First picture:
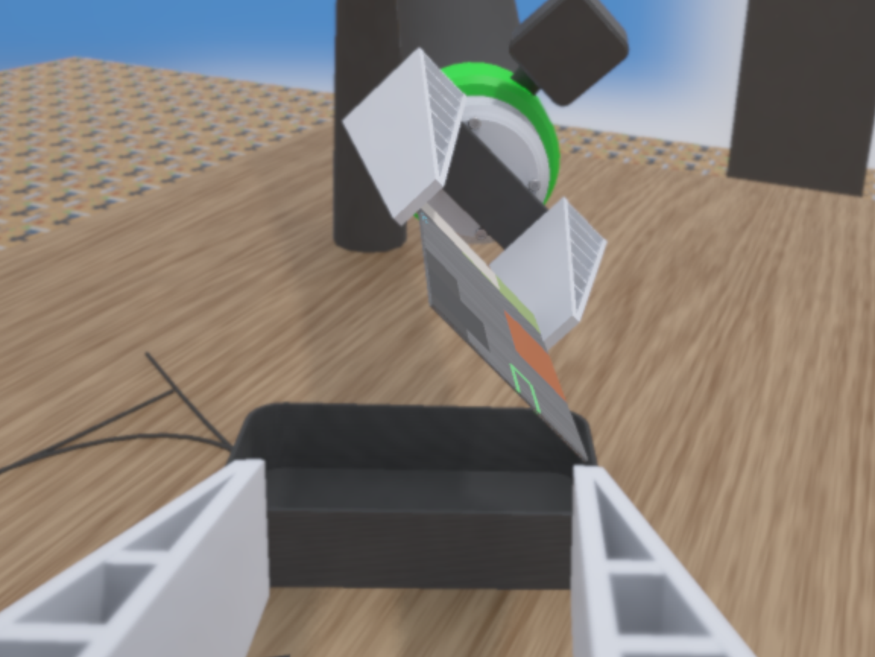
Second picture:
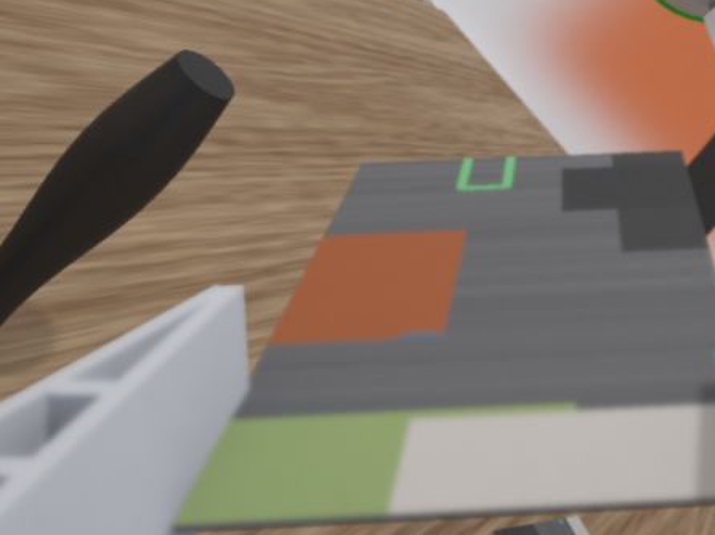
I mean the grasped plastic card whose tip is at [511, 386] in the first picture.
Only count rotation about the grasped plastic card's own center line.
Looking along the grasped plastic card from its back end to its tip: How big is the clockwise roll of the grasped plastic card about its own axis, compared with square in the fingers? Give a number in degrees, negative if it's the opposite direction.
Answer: -2

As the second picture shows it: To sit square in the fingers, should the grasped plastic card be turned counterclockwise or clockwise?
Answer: clockwise
